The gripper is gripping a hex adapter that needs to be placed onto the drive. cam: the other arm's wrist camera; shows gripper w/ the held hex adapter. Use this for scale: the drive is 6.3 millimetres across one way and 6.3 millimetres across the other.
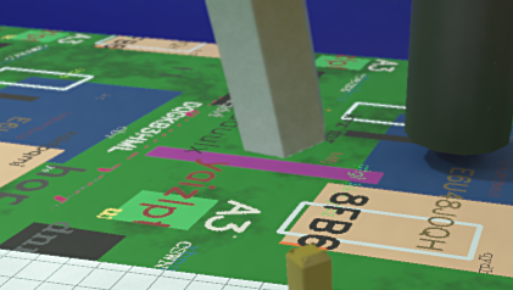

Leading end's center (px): [285, 134]
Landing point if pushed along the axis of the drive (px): [293, 256]
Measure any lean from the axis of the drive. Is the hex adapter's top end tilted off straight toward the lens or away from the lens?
Toward the lens, 10 degrees.
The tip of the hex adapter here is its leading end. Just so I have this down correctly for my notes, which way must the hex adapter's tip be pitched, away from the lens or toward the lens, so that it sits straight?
Toward
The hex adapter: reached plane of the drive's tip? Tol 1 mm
No
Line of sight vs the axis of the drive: 61°
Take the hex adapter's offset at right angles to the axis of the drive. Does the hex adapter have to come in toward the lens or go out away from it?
out
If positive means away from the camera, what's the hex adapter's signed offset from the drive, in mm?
-2 mm
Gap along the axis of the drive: 23 mm
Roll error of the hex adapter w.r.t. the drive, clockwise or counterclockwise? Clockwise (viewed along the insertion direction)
Clockwise
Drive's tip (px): [308, 250]
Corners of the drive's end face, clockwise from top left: [288, 248], [313, 240], [327, 251], [303, 260]
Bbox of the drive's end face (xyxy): [288, 240, 327, 260]
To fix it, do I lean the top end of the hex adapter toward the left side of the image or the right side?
Right side
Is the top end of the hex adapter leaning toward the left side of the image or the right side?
Left side
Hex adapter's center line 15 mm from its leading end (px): [266, 45]
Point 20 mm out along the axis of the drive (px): [303, 145]
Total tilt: 12°
